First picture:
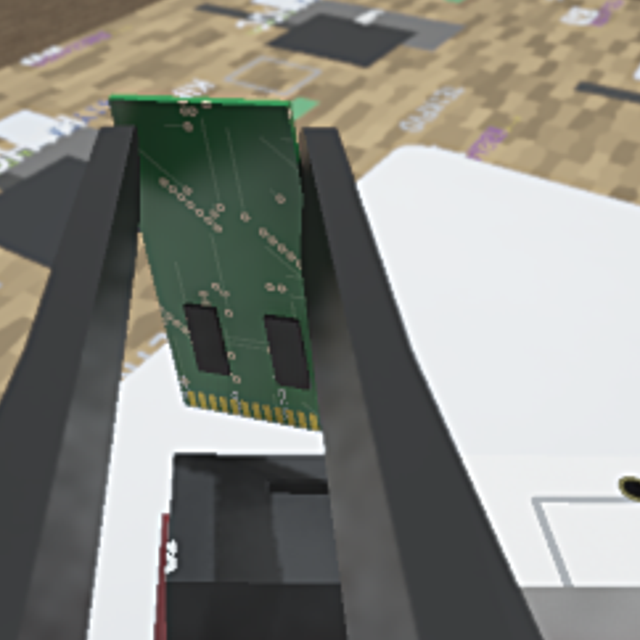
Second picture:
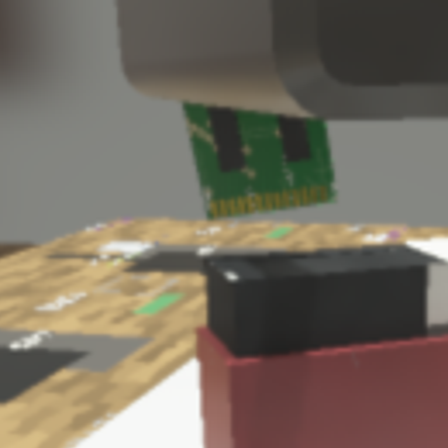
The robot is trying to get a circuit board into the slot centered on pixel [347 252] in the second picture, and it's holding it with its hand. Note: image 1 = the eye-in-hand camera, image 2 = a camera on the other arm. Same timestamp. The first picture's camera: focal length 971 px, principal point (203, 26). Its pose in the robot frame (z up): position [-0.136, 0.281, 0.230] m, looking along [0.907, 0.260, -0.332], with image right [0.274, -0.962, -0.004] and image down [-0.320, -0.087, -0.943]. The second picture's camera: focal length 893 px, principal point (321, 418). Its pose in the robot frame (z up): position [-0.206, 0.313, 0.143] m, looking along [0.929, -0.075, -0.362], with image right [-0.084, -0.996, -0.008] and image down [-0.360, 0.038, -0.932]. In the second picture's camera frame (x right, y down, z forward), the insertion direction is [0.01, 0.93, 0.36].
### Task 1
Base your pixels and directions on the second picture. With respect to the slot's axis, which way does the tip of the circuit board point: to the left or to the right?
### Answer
right

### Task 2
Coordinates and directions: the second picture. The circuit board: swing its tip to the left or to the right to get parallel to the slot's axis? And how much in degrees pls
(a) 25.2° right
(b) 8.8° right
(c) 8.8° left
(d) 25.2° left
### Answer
c

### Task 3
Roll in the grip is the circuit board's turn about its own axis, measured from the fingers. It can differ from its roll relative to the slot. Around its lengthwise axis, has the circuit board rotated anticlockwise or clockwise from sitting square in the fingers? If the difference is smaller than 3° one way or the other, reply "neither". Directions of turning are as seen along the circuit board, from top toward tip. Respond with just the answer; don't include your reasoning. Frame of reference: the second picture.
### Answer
clockwise

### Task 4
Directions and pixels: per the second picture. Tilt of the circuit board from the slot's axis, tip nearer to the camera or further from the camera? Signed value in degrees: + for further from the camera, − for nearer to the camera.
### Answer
6.3

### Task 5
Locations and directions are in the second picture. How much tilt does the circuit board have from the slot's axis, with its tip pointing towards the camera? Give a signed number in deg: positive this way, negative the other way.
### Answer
-6.3

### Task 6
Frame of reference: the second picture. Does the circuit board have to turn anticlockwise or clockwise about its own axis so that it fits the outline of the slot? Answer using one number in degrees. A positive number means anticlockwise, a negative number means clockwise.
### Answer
23.7

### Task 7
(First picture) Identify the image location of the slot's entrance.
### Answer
(358, 486)

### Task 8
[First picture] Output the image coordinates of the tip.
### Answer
(263, 418)

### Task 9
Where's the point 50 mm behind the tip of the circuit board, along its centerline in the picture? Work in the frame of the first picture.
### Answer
(208, 162)

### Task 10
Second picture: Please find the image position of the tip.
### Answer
(272, 210)

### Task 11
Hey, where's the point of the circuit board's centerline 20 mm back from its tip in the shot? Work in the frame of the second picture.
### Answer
(255, 116)

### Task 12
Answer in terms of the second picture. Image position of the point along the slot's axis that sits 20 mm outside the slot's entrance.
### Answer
(347, 159)

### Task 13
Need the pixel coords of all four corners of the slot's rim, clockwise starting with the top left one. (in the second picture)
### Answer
(282, 256), (406, 247), (410, 249), (285, 258)

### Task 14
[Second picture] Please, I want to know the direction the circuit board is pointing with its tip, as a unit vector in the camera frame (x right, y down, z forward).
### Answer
[0.16, 0.87, 0.46]

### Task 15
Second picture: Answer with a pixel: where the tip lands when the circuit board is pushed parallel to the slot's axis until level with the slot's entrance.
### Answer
(273, 254)

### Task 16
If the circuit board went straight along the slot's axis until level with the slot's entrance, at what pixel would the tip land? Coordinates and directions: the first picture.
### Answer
(262, 463)

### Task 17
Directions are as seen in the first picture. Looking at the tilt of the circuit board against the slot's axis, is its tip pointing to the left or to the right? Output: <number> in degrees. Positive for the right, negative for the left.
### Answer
9.9

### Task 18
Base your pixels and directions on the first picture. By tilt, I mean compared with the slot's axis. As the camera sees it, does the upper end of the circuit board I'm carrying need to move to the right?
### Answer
Yes
